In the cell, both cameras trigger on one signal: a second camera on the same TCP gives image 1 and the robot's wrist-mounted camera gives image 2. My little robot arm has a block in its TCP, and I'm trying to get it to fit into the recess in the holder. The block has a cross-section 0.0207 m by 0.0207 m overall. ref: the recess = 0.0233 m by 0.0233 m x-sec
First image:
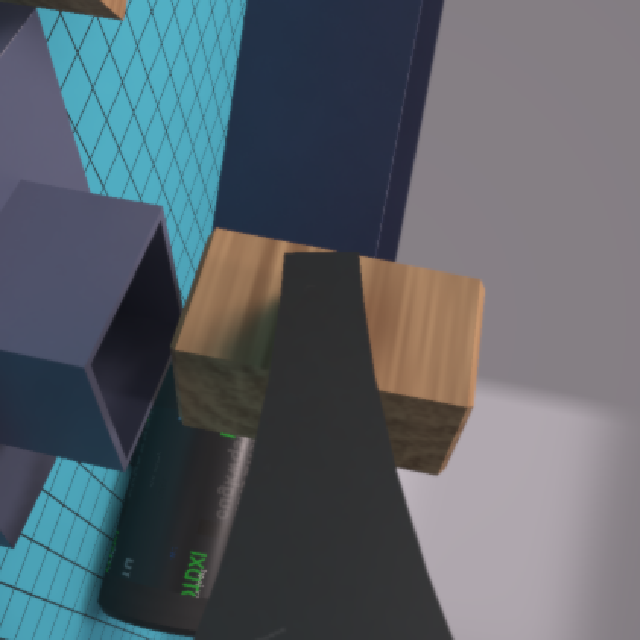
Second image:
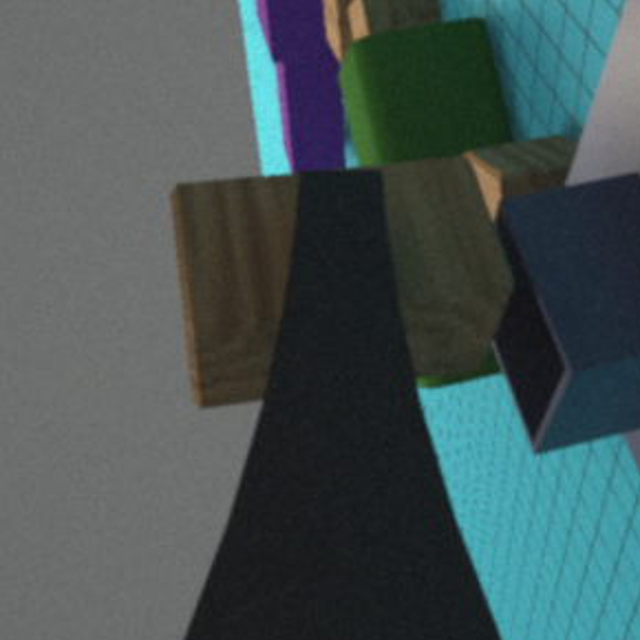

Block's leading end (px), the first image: (193, 327)
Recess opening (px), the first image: (143, 342)
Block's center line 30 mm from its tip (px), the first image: (400, 368)
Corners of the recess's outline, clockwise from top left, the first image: (160, 219), (183, 325), (126, 460), (90, 364)
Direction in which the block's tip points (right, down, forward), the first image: [-0.98, -0.19, 0.03]
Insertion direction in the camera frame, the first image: [-0.97, -0.19, 0.13]
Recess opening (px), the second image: (517, 331)
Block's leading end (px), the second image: (478, 264)
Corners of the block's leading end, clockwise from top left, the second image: (473, 165), (514, 283), (484, 360), (449, 249)
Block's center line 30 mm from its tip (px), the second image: (255, 291)
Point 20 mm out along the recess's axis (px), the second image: (373, 363)
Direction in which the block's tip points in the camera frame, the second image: [0.98, -0.11, 0.18]
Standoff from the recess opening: 0.0035 m
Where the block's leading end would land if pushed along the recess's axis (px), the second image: (503, 259)
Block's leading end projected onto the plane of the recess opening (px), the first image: (169, 322)

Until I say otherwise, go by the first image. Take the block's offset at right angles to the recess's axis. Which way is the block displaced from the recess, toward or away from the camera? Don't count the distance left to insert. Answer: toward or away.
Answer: away

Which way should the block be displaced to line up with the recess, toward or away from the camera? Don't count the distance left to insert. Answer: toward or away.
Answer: toward

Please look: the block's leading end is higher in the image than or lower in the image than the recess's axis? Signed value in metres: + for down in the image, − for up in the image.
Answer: -0.0034

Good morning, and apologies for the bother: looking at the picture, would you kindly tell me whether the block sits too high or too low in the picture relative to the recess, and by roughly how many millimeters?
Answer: Too high, by 3.4 mm

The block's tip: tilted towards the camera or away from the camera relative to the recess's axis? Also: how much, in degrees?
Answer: Towards, 6°

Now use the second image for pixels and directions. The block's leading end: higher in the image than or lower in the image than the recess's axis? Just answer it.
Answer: Higher

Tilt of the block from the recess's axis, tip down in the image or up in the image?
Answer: Down

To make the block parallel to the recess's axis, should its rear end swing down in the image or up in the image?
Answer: Down
